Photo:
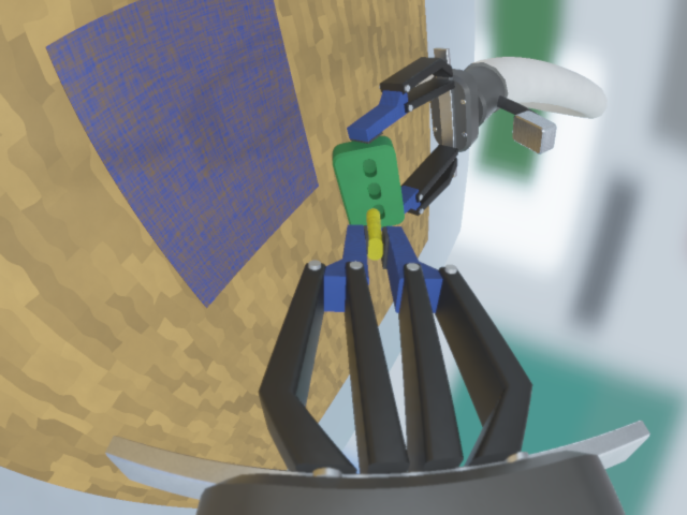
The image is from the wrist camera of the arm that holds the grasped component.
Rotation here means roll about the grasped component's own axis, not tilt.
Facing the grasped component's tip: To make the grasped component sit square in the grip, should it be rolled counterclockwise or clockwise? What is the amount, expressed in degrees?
5° counterclockwise
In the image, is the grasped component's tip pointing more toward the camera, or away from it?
Away
